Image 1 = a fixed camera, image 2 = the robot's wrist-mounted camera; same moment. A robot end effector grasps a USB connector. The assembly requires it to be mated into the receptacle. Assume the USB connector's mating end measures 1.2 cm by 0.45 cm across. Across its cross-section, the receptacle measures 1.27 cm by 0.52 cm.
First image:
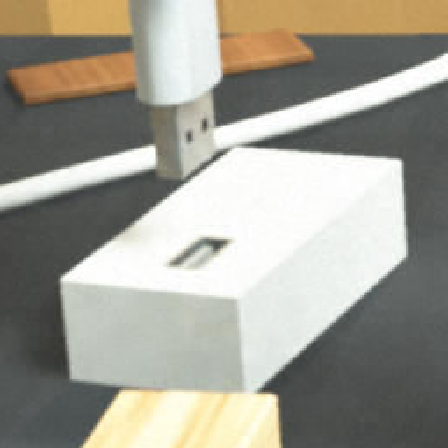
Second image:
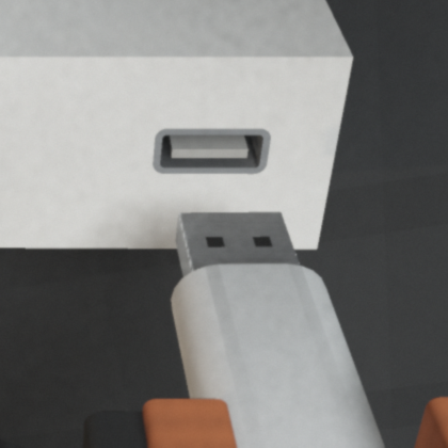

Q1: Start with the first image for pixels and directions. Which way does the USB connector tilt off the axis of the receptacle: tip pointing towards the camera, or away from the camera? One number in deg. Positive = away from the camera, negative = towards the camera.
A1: 1

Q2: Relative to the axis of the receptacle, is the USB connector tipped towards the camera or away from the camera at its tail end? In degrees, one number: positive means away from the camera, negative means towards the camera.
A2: -1

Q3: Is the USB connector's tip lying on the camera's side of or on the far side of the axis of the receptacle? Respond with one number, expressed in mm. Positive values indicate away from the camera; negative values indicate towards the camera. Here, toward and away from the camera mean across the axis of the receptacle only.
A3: 0
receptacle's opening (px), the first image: [199, 252]
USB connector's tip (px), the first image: [187, 165]
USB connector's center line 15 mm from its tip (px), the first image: [178, 70]
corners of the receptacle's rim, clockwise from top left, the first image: [166, 265], [202, 237], [232, 240], [196, 268]
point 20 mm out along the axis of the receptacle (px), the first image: [189, 128]
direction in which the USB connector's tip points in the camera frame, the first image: [0.09, 0.89, 0.44]
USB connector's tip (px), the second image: [227, 226]
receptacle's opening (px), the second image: [211, 151]
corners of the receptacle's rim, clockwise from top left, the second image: [162, 134], [263, 134], [259, 168], [159, 167]
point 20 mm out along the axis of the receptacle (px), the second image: [236, 252]
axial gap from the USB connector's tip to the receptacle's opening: 14 mm
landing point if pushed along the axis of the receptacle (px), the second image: [210, 157]
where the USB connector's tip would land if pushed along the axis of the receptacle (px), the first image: [194, 252]

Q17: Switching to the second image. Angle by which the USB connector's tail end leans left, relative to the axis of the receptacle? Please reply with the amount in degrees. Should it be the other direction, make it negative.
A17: -1

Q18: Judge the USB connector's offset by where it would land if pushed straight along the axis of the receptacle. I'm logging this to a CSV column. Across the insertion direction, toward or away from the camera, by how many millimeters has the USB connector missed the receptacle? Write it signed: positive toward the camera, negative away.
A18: -1

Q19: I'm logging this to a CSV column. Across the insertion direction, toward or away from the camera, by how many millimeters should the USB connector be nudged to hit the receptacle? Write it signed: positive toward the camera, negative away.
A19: 1
